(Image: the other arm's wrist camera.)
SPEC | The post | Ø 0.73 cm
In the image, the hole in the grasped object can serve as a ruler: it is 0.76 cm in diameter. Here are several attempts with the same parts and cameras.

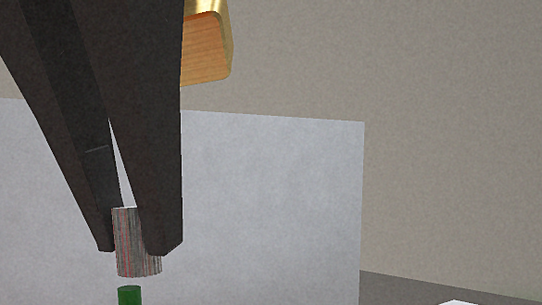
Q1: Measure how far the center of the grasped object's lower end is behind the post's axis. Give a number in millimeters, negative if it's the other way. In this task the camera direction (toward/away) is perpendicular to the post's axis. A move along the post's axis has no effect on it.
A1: 3
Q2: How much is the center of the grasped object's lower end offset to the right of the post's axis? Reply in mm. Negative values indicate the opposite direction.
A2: 4
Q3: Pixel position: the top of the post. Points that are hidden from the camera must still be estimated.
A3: (129, 287)
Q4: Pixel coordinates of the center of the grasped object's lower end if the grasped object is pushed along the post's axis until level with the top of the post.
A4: (140, 284)

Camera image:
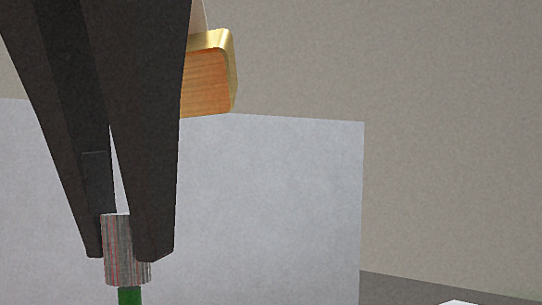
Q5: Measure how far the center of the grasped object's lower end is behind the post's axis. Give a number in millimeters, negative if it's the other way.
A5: 0
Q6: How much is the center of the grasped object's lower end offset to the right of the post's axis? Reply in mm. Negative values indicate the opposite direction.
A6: 0
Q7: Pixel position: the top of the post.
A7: (129, 287)
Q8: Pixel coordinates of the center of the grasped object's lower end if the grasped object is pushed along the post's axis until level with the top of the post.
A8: (129, 287)

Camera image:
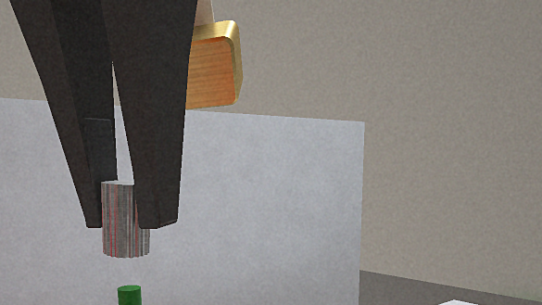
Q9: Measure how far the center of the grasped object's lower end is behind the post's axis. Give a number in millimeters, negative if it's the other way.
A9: 0
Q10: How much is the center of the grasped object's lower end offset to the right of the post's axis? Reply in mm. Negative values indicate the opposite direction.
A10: 0
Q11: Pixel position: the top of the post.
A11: (129, 287)
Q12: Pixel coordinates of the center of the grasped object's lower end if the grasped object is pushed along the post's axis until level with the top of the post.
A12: (128, 287)

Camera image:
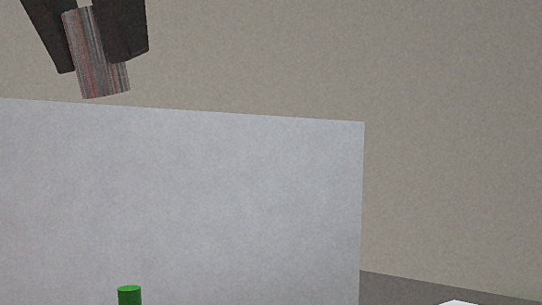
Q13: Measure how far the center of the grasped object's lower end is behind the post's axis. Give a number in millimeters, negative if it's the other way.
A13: 2
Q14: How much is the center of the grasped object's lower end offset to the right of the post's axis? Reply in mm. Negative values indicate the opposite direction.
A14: -3
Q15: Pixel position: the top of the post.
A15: (129, 287)
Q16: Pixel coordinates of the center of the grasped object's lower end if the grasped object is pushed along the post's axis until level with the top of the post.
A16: (120, 286)

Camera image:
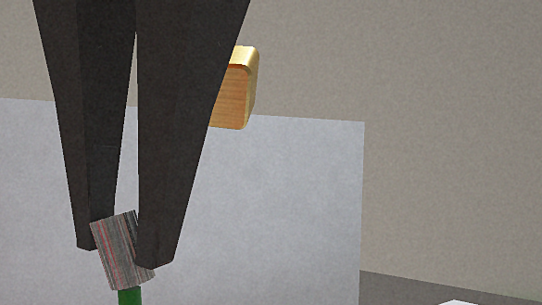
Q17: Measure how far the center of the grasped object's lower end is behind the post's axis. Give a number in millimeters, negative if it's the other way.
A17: -2
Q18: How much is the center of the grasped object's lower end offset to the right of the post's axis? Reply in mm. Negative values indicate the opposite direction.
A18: 1
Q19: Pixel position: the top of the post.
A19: (129, 287)
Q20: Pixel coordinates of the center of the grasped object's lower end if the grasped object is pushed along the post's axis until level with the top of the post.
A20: (133, 289)

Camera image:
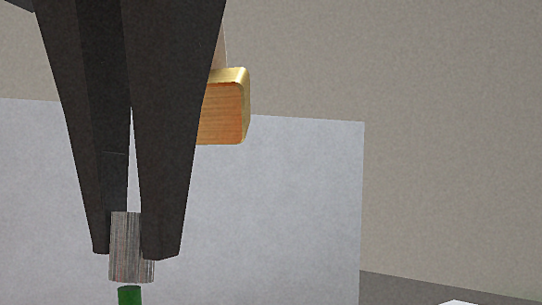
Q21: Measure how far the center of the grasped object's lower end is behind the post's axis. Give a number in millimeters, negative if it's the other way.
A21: 1
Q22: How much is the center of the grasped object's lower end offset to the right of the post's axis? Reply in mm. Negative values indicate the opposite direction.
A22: 1
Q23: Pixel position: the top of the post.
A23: (129, 287)
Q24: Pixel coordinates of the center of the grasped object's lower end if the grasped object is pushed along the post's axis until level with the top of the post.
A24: (131, 286)

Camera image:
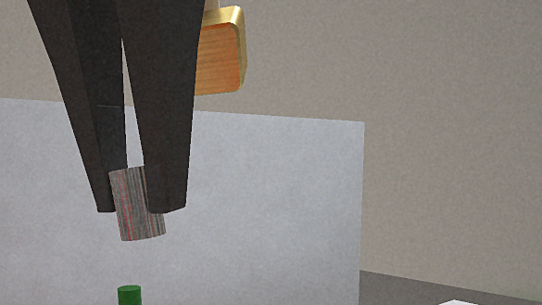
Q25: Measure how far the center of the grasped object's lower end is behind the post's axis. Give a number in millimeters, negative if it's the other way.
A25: 3
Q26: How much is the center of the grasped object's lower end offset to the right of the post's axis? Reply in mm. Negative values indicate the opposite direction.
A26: 6
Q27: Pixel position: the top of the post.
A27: (129, 287)
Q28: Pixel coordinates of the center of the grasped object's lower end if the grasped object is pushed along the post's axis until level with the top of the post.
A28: (146, 284)

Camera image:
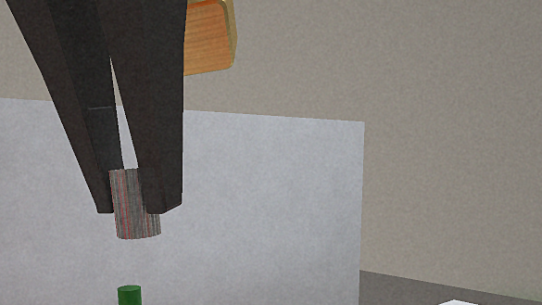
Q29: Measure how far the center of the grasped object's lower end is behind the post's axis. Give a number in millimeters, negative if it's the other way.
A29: 6
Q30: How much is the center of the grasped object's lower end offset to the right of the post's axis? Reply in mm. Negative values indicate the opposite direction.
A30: 4
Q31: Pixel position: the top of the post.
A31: (129, 287)
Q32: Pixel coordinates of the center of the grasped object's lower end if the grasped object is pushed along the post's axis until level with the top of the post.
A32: (142, 282)
